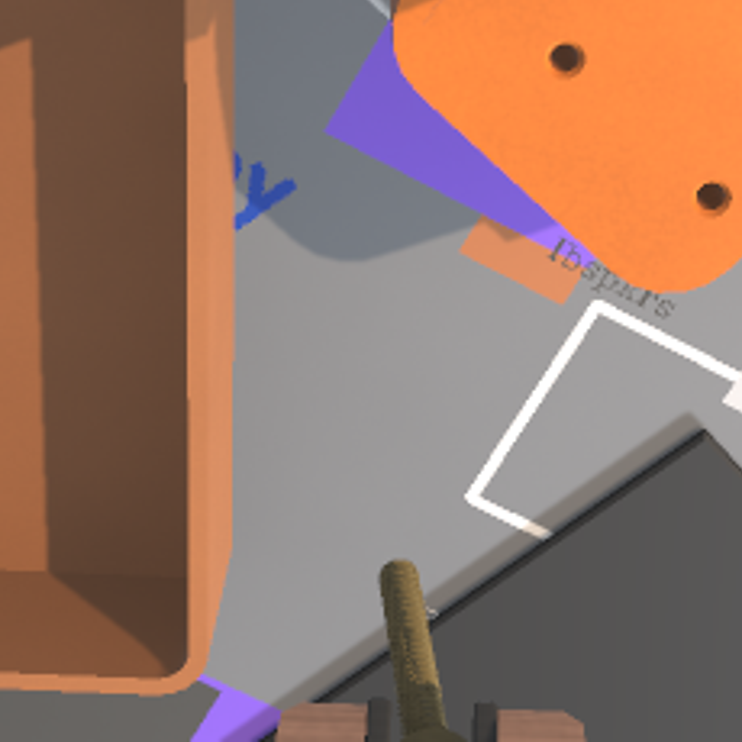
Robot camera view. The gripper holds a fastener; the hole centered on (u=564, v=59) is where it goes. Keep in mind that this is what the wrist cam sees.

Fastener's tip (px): [398, 575]
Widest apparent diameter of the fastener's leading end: 40 px
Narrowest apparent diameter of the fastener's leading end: 34 px
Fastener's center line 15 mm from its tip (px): [419, 701]
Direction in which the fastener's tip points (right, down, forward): [-0.14, -0.26, 0.95]
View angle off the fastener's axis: 33°
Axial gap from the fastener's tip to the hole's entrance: 75.1 mm
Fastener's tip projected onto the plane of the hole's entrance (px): [382, 205]
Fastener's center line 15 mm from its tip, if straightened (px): [403, 698]

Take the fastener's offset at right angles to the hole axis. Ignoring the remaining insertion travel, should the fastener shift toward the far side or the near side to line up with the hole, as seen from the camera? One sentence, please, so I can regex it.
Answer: It should shift toward the near side.

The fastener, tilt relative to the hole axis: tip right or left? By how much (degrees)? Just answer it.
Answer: Left, 4°

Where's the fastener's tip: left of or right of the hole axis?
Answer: Left

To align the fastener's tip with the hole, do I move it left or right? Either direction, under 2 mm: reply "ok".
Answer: Right
